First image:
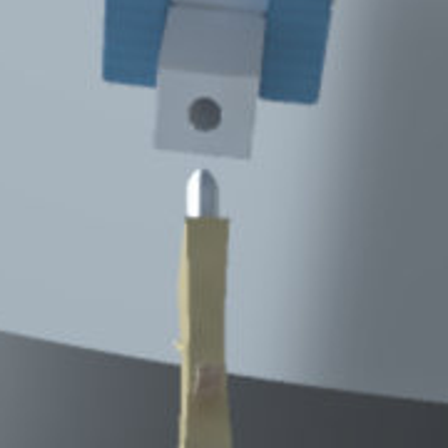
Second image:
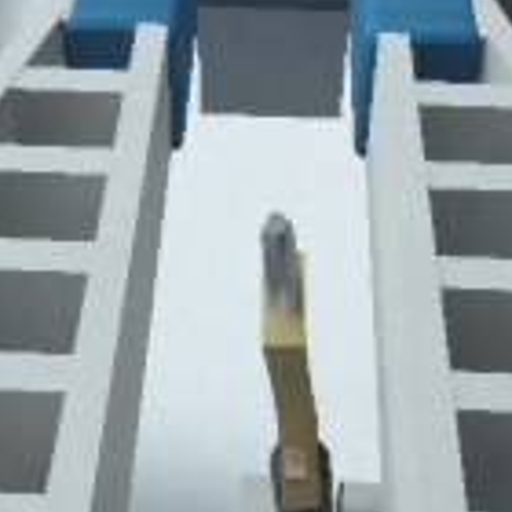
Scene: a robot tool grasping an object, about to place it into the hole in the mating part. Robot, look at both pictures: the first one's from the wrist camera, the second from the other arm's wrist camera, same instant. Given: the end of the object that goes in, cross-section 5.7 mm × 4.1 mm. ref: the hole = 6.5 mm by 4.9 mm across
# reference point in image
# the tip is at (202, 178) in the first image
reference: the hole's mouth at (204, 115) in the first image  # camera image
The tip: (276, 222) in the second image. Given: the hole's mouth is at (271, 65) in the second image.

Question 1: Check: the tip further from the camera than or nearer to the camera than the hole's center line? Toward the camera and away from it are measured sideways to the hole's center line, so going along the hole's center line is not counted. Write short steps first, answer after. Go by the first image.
The first image: tip at (202, 178), hole at (204, 115)
The second image: tip at (276, 222), hole at (271, 65)
Let g be the gap along the axis, d the offset away from the first image's camera, and s the offset to the right in the first image
s ≈ 1.0 mm
In the first image it looks 8.2 mm out along the axis: 0.64 g + 0.77 d = 8.2
In the second image it looks 17.6 mm out along the axis: 0.73 g - 0.68 d - 0.02 s = 17.6
Solving: g = 19.2 mm, d = -5.3 mm
Answer: Nearer
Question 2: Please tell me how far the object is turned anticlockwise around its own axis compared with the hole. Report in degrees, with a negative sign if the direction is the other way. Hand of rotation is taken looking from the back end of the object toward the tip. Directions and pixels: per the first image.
-1
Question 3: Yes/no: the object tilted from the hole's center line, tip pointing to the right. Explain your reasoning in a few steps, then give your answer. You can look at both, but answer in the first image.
Tip at (202, 178)
30 mm back along its center line: (202, 356)
If it were straight, that would be at (178, 352)
The difference has a component of 25.2 px to the right
At about 8.92 px/mm, that's 25.2 / 8.92 = 2.8 mm
Its back end leans asin(2.8 / 30) = 5° that way, so its tip points to the left
Answer: No
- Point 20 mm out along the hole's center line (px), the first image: (190, 210)
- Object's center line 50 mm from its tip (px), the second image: (299, 456)
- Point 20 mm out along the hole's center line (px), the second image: (267, 191)
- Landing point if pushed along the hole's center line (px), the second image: (281, 101)
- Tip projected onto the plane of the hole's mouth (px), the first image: (215, 87)
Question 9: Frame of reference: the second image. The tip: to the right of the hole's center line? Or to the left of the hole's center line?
Right
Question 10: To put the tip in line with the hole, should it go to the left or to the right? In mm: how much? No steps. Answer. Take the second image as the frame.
Left, 1.2 mm
